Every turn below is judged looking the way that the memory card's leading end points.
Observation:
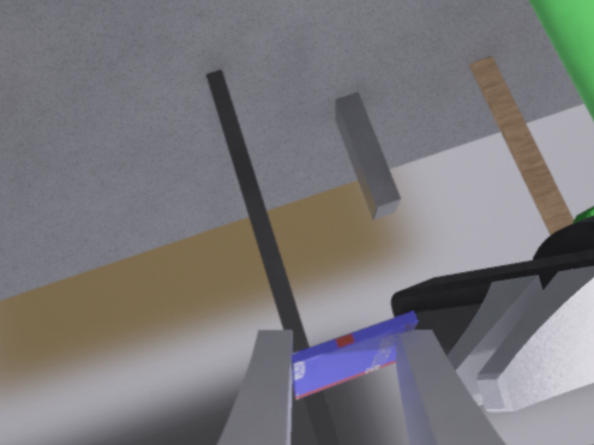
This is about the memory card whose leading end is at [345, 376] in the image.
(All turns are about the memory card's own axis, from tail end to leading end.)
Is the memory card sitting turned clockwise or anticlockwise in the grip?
Anticlockwise
